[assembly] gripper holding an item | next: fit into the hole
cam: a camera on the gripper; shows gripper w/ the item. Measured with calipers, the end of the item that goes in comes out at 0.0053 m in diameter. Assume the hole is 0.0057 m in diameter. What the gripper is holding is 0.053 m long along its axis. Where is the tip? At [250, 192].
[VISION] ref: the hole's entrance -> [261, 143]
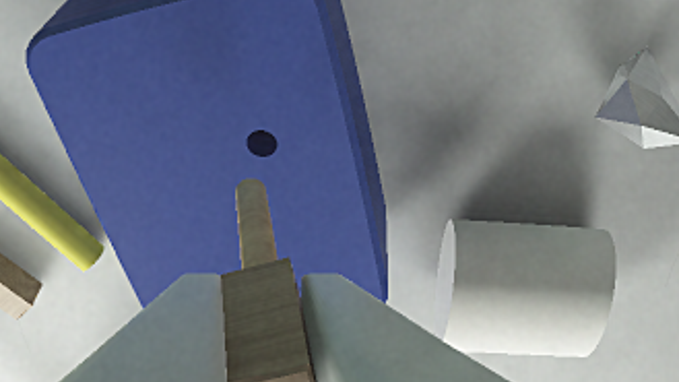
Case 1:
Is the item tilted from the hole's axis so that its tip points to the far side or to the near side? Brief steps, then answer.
If it were straight, the item would be seen about 36° from end-on
It's seen about 26° from end-on
Its tail end leans 36 - 26 = 10° to the near side, so its tip points to the far side
Answer: far side
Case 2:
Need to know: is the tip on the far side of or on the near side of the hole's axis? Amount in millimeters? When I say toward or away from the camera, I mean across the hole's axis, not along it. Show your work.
Tip at [250, 192], hole at [261, 143]
Gap along the axis ≈ 11.3 mm
Pushed straight in, it lands at [258, 156]
Its miss has a component of 13.6 px to the far side
Scale that way ≈ 4.56 px/mm
Offset = 13.6 / 4.56 = 3.0 mm
Answer: 3.0 mm to the far side
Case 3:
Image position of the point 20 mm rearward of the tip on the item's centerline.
[258, 251]
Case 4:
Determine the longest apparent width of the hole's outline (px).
31
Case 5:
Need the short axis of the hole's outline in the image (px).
26
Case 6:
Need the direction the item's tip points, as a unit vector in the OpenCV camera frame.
[0.00, -0.55, 0.84]
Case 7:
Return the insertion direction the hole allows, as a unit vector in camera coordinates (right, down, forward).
[0.17, -0.67, 0.72]
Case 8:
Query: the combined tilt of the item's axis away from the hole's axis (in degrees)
14
